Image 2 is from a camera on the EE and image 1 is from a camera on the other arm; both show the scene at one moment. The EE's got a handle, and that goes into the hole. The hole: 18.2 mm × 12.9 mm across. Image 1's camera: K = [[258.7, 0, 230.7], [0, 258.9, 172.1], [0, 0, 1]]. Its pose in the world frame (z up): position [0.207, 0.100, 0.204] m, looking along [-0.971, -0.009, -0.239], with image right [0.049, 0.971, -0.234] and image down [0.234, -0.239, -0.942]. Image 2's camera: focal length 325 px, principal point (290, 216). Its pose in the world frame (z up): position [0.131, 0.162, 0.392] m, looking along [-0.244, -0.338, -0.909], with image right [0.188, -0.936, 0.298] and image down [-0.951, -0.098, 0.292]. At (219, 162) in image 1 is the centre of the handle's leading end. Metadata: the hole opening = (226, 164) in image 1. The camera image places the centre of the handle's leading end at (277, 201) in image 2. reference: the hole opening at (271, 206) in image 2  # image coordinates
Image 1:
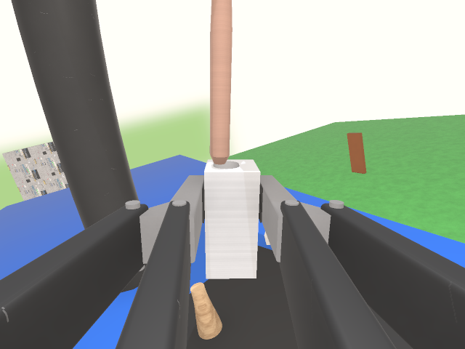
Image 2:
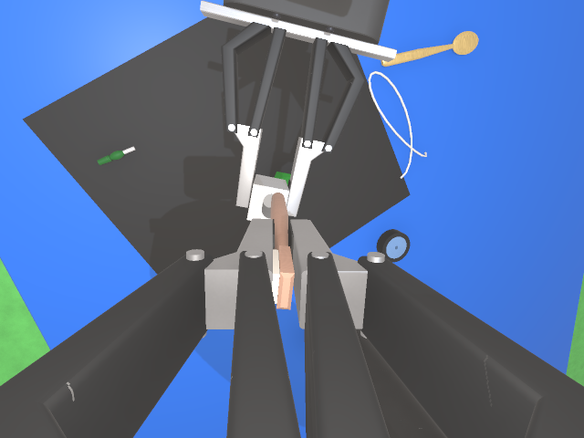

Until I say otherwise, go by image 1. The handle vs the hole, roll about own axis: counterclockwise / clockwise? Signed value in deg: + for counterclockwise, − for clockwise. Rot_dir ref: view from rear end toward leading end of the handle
6
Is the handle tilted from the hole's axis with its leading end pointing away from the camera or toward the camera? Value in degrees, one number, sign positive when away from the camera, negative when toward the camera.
1
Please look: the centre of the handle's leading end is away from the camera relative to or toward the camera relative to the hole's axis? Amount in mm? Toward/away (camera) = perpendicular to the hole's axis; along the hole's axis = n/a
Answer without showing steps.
5 mm toward
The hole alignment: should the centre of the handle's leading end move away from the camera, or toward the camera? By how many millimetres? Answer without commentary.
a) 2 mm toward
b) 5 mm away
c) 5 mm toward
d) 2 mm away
b
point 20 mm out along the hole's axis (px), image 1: (226, 124)
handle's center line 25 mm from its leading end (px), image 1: (220, 109)
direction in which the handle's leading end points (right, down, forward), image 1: [-0.03, 0.96, 0.27]
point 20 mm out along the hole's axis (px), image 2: (271, 212)
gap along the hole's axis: 2 mm
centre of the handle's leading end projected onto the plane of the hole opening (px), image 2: (277, 201)
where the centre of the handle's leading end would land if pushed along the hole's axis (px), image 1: (219, 166)
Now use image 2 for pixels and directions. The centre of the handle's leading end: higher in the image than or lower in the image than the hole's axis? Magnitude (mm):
4 mm higher
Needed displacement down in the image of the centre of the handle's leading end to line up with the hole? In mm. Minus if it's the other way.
4
